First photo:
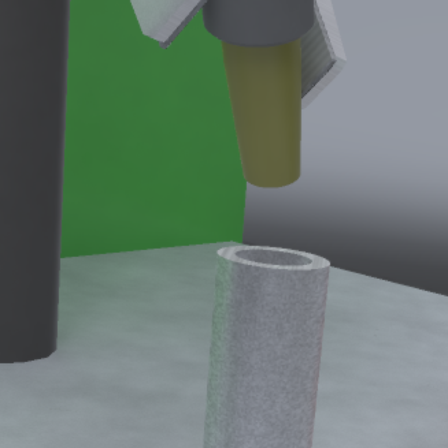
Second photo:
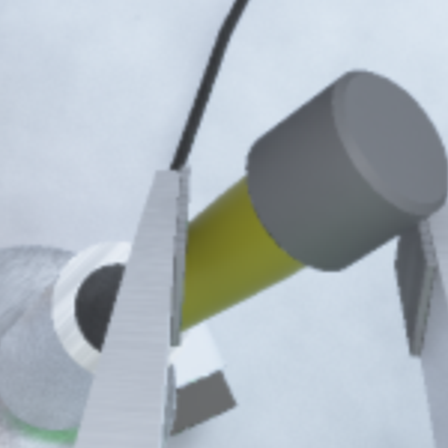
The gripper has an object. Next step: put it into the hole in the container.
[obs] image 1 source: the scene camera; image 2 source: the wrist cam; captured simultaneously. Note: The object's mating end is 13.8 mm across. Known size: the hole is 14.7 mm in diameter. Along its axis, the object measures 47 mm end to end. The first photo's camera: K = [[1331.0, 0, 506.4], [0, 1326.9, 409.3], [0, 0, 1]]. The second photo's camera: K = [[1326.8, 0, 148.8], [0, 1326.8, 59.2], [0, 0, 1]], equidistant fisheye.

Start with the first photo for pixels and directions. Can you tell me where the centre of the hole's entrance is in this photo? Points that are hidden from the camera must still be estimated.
[273, 257]
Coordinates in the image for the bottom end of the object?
[272, 173]
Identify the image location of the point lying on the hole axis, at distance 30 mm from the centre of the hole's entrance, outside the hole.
[287, 99]
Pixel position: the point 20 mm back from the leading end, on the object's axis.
[264, 76]
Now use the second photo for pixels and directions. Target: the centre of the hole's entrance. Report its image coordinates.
[122, 311]
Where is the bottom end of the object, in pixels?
[152, 303]
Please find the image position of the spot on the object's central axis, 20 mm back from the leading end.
[248, 239]
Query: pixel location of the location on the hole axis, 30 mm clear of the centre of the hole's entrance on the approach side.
[186, 255]
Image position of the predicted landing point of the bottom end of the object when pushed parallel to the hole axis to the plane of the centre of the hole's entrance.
[121, 329]
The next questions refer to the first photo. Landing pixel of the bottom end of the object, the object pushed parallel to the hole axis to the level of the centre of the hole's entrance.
[265, 254]
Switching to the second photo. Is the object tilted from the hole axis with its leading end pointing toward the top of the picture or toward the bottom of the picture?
down
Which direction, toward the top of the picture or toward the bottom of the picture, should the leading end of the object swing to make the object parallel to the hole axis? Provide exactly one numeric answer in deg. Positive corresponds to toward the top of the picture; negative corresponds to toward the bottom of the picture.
12
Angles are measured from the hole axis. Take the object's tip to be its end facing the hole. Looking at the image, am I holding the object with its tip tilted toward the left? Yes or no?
Yes
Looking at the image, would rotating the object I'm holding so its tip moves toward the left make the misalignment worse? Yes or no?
Yes
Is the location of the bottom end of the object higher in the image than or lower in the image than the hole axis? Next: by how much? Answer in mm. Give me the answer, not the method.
lower, 3 mm
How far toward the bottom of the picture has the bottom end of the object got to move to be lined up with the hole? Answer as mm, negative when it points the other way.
-3
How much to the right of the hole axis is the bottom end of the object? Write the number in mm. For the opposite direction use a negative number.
0
